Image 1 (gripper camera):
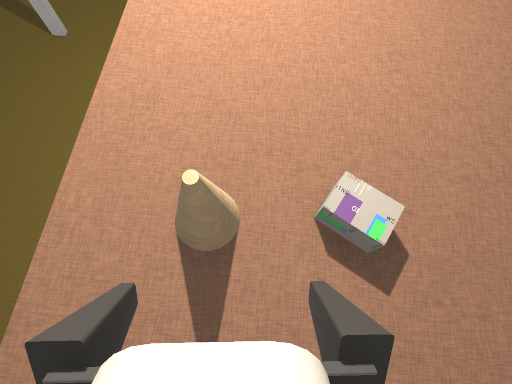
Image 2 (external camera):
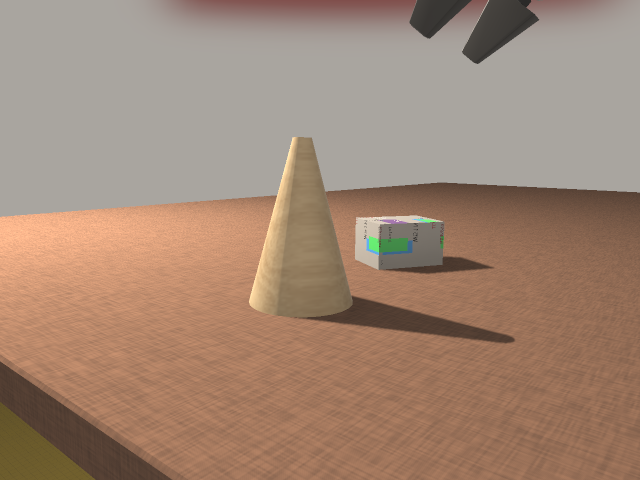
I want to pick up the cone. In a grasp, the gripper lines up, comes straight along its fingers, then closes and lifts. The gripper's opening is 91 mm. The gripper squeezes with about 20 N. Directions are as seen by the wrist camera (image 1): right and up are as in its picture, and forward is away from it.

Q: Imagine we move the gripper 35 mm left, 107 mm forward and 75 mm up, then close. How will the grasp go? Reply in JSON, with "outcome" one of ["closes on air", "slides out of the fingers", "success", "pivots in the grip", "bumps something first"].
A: {"outcome": "success"}

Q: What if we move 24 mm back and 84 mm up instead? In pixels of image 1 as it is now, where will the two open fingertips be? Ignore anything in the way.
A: (114, 121) and (318, 124)

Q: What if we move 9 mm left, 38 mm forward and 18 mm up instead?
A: (147, 245) and (285, 244)

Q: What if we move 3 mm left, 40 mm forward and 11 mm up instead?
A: (157, 255) and (293, 254)

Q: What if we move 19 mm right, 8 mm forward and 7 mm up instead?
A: (177, 275) and (339, 274)
